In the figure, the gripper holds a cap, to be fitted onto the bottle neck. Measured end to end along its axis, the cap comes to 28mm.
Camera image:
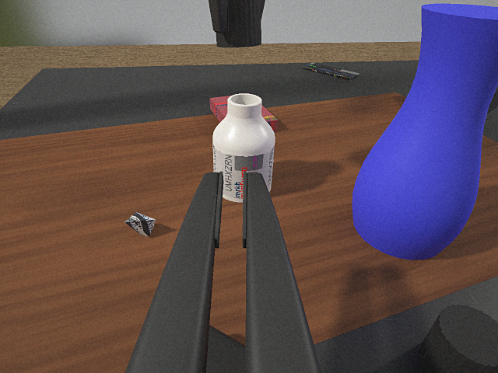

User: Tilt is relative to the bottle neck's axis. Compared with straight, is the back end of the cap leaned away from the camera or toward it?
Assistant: Away from the camera

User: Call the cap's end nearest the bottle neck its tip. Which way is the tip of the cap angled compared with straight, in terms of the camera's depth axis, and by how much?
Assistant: Toward the camera, 7°

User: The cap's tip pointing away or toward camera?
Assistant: toward

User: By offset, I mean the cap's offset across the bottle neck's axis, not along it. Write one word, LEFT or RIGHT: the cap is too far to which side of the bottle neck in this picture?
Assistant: LEFT

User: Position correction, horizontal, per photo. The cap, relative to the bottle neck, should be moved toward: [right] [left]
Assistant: Right

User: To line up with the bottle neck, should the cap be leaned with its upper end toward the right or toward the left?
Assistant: Its upper end should be leaned toward the right.
